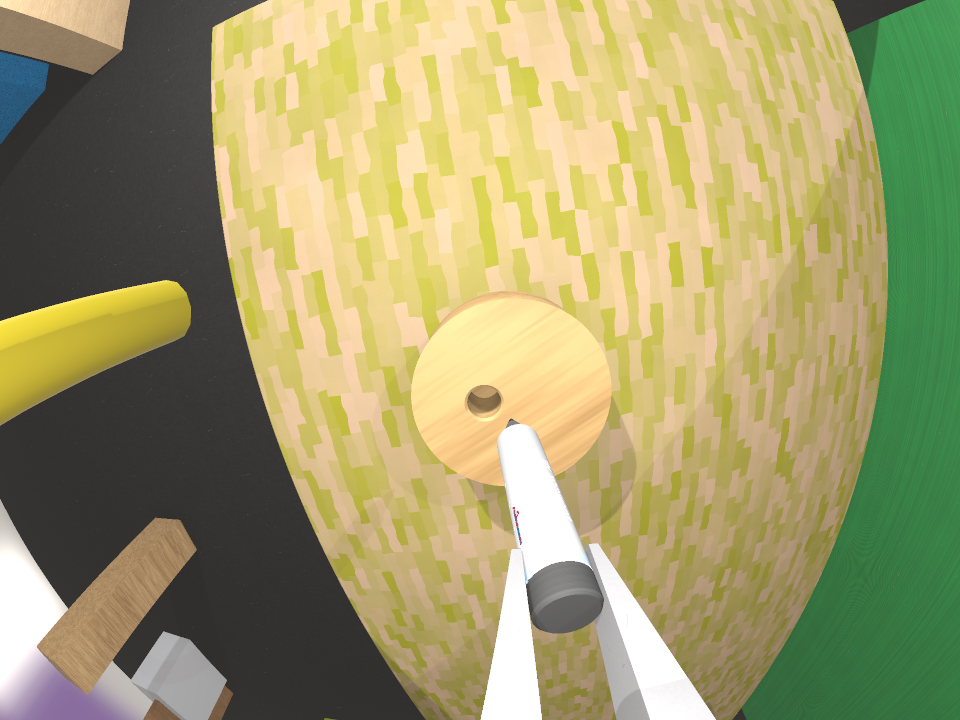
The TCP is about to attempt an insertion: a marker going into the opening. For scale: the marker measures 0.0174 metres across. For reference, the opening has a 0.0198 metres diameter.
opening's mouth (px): (484, 403)
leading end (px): (511, 420)
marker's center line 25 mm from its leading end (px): (519, 446)
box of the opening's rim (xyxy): [467, 387, 501, 419]
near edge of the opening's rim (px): (482, 387)
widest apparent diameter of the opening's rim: 34 px
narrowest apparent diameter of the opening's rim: 32 px
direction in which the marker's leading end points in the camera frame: [-0.06, -0.28, 0.96]
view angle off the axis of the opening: 22 deg
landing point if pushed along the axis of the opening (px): (505, 386)
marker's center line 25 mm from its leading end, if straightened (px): (515, 446)
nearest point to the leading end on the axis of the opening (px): (484, 439)
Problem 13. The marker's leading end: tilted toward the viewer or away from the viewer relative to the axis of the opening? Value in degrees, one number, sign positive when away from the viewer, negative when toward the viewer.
-1
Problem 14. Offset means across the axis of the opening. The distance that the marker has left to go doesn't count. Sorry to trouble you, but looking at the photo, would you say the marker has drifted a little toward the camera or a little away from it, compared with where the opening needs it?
toward
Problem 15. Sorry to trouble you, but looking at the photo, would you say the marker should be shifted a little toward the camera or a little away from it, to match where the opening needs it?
away
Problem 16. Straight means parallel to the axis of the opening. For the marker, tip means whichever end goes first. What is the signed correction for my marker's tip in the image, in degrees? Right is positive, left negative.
4°
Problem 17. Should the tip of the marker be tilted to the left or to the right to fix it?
The tip should be tilted to the right.
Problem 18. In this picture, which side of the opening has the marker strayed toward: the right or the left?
It has strayed toward the right.
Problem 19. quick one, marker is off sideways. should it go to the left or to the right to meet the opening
to the left
